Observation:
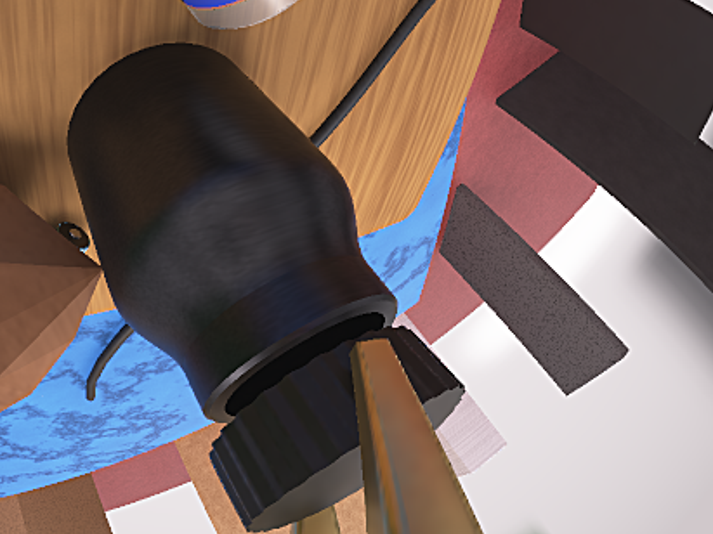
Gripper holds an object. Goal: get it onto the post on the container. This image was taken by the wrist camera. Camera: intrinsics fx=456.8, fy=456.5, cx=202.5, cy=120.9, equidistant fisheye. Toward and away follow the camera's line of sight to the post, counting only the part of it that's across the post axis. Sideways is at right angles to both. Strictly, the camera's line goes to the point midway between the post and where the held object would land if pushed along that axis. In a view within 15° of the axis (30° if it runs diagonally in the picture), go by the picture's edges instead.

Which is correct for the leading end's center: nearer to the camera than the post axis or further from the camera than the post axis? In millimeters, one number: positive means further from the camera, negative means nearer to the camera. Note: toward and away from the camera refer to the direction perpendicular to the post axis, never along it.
7.2
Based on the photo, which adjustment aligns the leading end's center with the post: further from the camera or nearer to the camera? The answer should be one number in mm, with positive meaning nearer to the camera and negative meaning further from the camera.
7.2
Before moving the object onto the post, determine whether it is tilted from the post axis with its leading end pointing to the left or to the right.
left
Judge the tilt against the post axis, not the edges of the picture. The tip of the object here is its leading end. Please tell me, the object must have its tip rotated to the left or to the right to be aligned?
To the right.
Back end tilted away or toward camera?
toward
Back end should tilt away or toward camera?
away
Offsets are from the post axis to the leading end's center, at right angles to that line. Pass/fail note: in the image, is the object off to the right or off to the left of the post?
Off to the left
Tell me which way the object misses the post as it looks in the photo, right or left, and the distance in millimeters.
Left, 2.5 millimeters
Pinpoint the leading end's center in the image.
(319, 408)
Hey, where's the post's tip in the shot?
(308, 370)
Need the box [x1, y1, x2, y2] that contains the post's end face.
[209, 301, 397, 423]
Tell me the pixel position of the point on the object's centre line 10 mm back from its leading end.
(342, 439)
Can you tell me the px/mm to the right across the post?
4.4
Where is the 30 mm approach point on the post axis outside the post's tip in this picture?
(377, 476)
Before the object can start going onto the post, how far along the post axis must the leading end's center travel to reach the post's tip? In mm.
7.9 mm
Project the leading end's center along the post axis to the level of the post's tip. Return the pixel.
(303, 382)
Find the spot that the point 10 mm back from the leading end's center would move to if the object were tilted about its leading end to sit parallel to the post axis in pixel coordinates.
(340, 441)
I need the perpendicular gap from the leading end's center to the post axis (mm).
7.6
